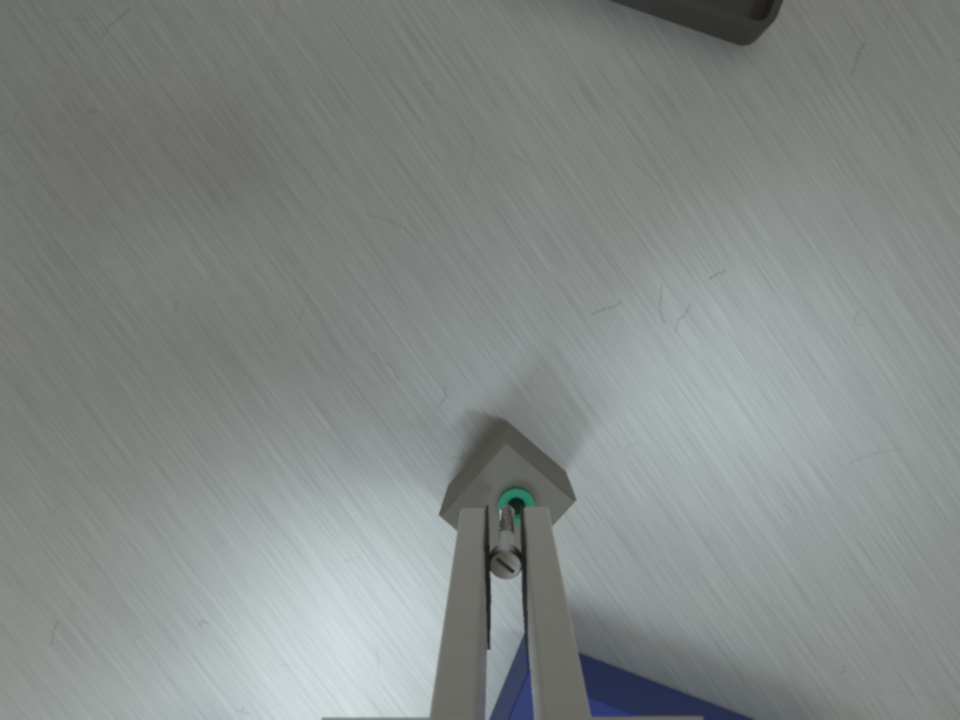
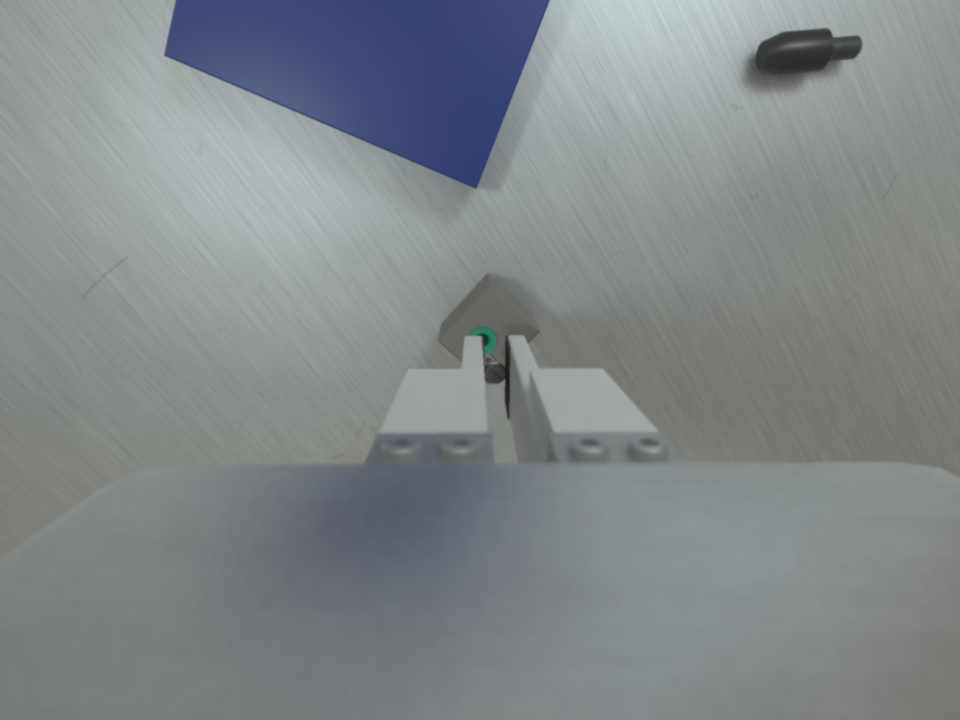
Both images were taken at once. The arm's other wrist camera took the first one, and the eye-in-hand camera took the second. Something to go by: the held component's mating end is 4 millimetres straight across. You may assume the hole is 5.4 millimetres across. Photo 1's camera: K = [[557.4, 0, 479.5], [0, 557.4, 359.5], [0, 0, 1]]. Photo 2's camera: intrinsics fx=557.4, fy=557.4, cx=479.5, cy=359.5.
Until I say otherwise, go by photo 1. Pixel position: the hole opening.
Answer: (516, 507)

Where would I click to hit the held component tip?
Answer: (507, 511)

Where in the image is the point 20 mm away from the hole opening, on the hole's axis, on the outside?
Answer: (518, 534)

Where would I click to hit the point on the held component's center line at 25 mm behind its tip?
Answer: (505, 563)

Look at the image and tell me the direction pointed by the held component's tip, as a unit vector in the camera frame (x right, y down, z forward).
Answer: [0.06, -0.21, 0.98]

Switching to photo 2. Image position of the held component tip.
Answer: (490, 358)

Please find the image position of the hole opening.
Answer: (482, 341)

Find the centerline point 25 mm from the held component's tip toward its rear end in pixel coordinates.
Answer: (494, 373)

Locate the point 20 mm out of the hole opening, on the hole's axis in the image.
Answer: (483, 356)

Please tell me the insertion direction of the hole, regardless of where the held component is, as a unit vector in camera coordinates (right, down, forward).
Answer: [-0.02, -0.31, 0.95]

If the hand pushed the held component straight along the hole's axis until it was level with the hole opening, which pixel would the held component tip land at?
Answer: (489, 348)

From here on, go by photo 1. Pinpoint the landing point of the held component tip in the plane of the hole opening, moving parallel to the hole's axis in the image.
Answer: (507, 496)

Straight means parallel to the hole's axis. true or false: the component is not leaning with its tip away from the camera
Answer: true

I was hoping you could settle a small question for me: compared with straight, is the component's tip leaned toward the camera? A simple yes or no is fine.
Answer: Yes

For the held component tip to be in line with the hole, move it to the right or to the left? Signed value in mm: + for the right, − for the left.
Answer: 2.7

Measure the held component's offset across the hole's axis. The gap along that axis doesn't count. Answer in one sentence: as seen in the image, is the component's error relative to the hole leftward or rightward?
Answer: Its error is leftward.

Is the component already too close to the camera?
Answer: Yes

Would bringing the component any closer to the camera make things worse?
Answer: Yes

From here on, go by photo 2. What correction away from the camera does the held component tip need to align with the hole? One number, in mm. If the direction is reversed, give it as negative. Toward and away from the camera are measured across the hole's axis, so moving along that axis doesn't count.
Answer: -3.5

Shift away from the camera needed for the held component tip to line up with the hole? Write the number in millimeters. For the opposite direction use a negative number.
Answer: -3.5
